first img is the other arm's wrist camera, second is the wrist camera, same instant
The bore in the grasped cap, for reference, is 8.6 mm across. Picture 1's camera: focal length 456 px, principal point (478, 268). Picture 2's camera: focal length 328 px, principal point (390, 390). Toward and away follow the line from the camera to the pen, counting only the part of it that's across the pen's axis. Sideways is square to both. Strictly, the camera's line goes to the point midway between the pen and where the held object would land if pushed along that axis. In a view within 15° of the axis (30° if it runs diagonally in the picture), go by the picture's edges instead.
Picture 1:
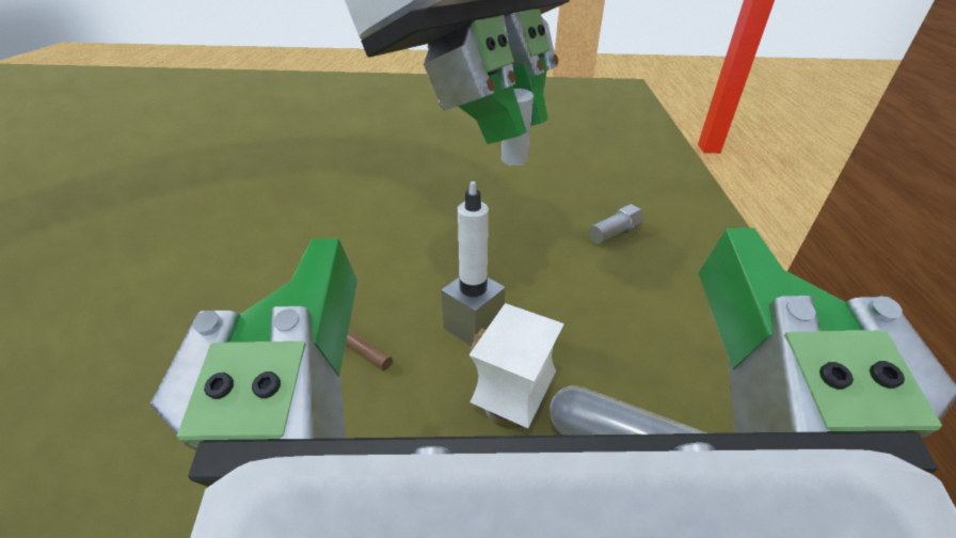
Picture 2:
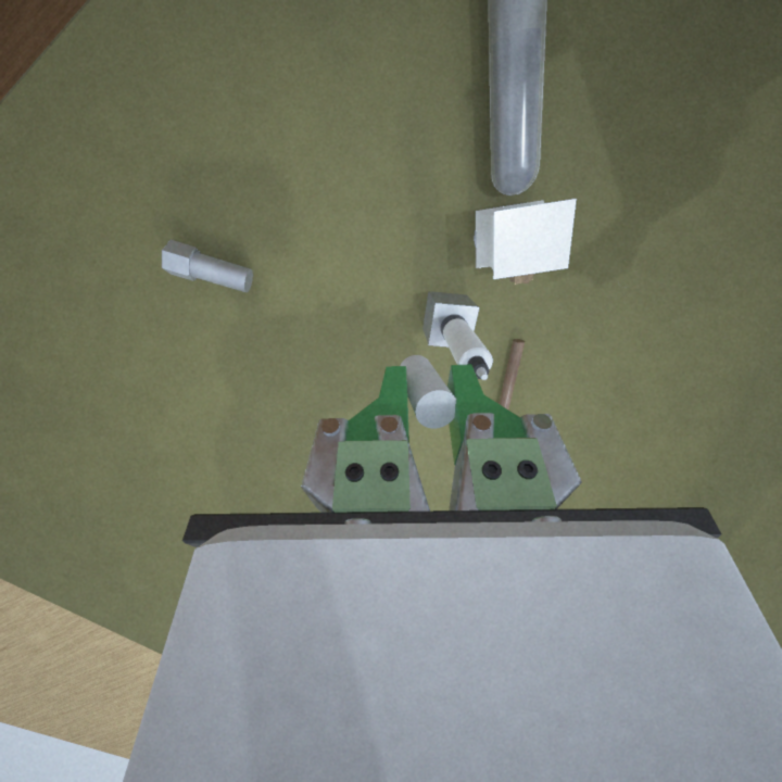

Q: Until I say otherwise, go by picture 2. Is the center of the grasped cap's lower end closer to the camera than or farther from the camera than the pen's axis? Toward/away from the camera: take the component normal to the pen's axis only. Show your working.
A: Picture 2: leading end at (415, 370), pen at (484, 377)
Picture 1: leading end at (514, 158), pen at (472, 182)
Let g be the gap along the axis, d the offset away from picture 2's camera, and s the offset to the right in picture 2
s ≈ -22.2 mm
In picture 2 it looks -14.6 mm out along the axis: 0.53 g + 0.84 d + 0.14 s = -14.6
In picture 1 it looks 10.6 mm out along the axis: 0.89 g + 0.09 d - 0.46 s = 10.6
Solving: g = 1.9 mm, d = -14.9 mm
Final answer: closer
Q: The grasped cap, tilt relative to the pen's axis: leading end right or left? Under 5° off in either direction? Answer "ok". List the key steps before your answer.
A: Leading end at (415, 370)
20 mm back along its center line: (428, 394)
If it were straight, that would be at (421, 399)
The difference has a component of 8.2 px right
At about 3.25 px/mm, that's 8.2 / 3.25 = 2.5 mm
Its tail end leans asin(2.5 / 20) = 7° that way, so its leading end points left
Final answer: left
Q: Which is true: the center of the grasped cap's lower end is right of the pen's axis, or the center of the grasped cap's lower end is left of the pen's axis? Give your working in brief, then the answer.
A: Leading end at (415, 370), pen at (484, 377)
Gap along the axis ≈ 2.1 mm
Pushed straight on, it lands at (414, 368)
Its miss has a component of 60.9 px left
Scale that way ≈ 2.74 px/mm
Offset = 60.9 / 2.74 = 22.2 mm
Final answer: left
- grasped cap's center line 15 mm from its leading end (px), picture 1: (516, 128)
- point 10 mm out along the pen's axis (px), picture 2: (492, 390)
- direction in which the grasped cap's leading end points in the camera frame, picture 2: [-0.14, -0.42, 0.90]
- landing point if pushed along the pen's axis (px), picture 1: (514, 163)
